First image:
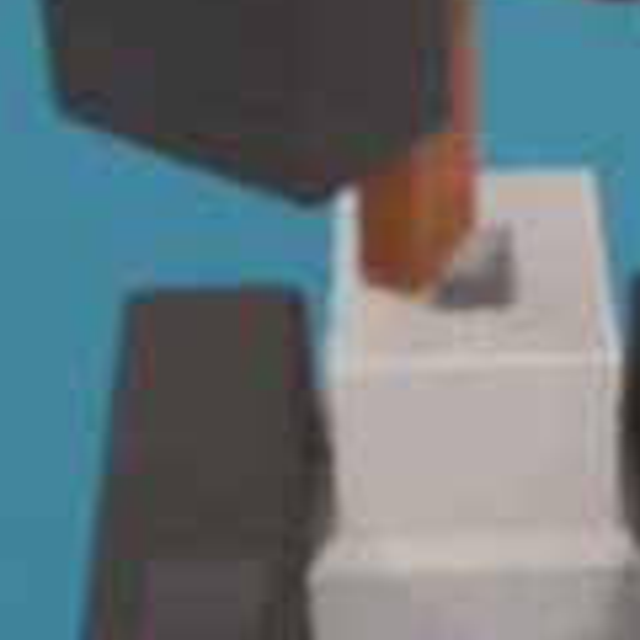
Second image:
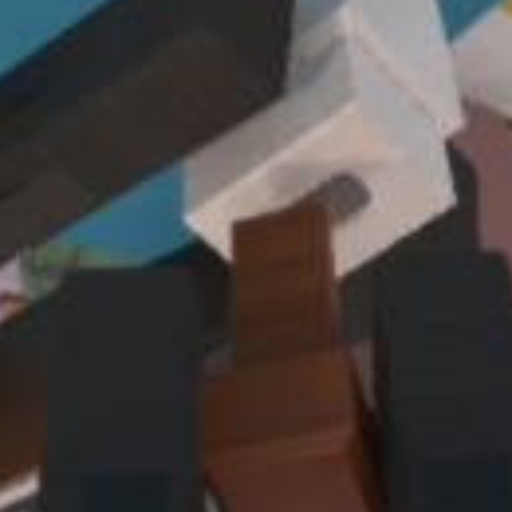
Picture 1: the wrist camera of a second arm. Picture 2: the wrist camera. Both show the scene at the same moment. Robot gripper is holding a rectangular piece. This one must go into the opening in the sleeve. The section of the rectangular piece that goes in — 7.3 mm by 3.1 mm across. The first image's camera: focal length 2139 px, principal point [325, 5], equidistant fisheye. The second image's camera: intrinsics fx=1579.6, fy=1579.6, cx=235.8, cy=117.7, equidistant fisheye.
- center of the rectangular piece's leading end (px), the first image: [419, 251]
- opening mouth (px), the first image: [469, 258]
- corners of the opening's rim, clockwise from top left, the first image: [426, 215], [508, 212], [515, 304], [427, 307]
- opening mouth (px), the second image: [319, 214]
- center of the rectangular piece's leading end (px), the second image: [280, 226]
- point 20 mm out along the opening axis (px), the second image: [336, 403]
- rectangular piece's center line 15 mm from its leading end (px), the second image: [288, 367]
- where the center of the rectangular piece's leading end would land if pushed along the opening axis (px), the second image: [279, 211]
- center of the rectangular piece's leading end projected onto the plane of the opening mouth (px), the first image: [421, 284]

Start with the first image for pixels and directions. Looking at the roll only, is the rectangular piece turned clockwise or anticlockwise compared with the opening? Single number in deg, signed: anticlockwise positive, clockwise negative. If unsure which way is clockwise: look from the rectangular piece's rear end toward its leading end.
-24

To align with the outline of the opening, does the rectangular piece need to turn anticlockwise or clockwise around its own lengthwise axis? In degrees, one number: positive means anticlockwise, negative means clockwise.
24

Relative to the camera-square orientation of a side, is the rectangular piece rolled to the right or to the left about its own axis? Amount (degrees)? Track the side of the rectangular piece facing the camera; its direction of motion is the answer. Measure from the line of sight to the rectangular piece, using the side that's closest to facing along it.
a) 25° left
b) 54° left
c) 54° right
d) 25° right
a

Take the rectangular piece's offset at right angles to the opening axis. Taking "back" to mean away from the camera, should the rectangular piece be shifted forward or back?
back

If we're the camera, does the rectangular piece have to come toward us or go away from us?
away from us

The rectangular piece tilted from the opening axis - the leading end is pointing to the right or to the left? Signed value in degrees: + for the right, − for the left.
0

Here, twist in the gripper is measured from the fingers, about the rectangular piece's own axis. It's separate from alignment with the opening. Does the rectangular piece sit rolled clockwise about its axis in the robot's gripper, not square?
no

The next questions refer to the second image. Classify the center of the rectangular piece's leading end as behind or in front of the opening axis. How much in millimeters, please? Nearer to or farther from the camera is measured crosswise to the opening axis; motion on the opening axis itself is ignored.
0.6 mm in front

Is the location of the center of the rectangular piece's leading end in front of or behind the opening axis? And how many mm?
0.6 mm in front

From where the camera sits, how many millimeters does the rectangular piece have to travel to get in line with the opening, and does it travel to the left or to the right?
3.0 mm, to the right
